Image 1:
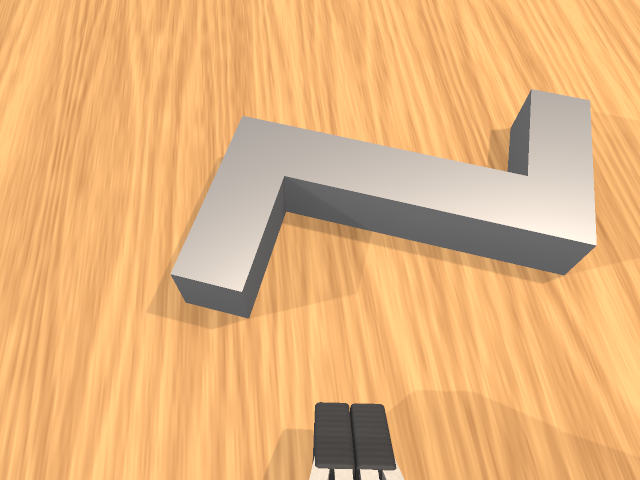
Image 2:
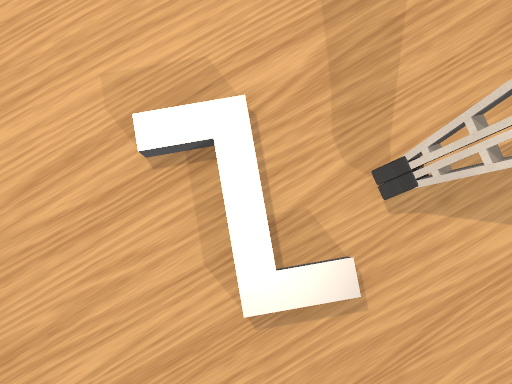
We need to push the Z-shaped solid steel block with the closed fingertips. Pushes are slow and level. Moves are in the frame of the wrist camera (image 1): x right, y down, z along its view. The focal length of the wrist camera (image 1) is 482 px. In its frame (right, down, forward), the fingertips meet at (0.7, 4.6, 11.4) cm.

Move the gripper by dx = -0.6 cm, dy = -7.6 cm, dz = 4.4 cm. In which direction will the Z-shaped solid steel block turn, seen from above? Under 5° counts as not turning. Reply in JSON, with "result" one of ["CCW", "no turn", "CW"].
{"result": "CW"}

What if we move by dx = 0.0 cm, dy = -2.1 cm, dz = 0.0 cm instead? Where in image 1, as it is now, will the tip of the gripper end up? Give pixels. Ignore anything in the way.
(347, 345)

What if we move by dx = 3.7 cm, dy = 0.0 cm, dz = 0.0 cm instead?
(505, 433)
